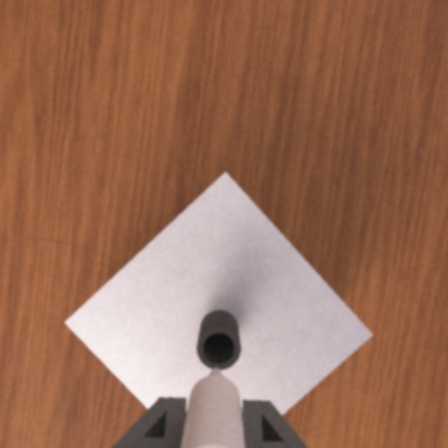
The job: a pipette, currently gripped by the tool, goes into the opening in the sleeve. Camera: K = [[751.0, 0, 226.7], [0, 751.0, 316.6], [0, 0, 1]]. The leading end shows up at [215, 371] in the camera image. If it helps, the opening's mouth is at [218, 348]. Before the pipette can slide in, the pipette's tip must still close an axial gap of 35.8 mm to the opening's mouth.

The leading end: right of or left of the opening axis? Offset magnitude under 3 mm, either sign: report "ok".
ok

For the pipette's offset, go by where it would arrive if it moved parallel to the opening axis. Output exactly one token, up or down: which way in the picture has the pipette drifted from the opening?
up

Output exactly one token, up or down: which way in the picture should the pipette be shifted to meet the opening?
down

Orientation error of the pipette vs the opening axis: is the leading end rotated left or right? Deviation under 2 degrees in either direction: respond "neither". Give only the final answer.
neither

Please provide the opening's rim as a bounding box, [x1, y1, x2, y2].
[203, 333, 234, 364]

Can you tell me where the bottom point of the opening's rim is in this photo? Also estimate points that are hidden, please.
[218, 364]

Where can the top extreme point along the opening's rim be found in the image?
[218, 333]

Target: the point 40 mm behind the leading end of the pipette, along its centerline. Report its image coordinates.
[213, 433]

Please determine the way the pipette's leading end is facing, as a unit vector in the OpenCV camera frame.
[-0.01, -0.15, 0.99]

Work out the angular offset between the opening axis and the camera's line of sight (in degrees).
11 degrees

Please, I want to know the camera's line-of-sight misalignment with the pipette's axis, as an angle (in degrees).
13 degrees

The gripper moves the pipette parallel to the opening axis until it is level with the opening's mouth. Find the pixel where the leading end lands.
[217, 338]

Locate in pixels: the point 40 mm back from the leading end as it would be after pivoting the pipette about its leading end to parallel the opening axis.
[213, 433]

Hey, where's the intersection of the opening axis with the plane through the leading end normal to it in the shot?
[218, 383]
